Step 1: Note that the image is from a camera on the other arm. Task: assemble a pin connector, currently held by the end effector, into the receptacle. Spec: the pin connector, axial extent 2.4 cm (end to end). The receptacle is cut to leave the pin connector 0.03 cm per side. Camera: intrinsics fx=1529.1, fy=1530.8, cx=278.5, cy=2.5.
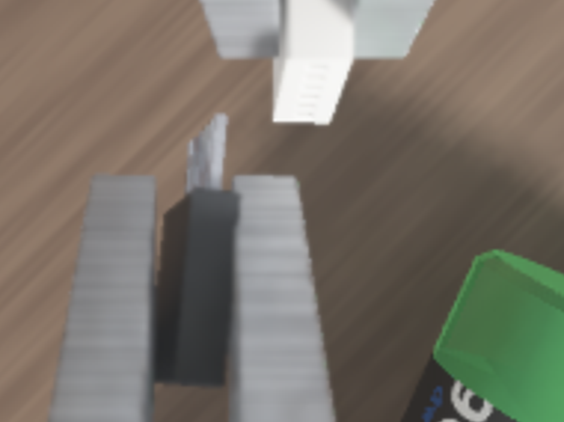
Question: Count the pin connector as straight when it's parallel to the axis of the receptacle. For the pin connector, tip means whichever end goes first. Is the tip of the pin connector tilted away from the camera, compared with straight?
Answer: No

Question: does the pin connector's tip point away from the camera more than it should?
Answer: no

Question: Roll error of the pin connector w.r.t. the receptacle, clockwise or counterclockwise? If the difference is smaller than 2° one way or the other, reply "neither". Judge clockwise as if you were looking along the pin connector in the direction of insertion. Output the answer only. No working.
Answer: clockwise

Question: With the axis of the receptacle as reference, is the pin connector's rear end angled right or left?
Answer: left

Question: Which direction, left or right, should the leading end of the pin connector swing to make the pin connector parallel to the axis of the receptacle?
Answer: left

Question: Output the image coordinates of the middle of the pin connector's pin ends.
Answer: (207, 129)

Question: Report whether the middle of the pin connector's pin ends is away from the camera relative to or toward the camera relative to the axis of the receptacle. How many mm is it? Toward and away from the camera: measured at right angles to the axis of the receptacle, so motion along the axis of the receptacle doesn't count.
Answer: away, 0.2 mm

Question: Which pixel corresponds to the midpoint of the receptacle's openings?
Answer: (309, 93)

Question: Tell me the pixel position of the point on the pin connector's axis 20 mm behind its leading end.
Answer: (187, 337)

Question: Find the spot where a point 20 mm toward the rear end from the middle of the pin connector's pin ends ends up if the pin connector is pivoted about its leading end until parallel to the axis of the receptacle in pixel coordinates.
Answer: (204, 337)

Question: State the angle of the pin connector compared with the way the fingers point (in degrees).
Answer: 47°

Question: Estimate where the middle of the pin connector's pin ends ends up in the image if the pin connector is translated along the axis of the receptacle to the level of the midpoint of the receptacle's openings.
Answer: (207, 93)

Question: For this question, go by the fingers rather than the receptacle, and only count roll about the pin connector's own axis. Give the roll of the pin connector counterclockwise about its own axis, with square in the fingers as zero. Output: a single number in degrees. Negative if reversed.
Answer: -8

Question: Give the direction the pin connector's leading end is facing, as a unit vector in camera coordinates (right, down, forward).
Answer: [0.08, -0.97, 0.25]
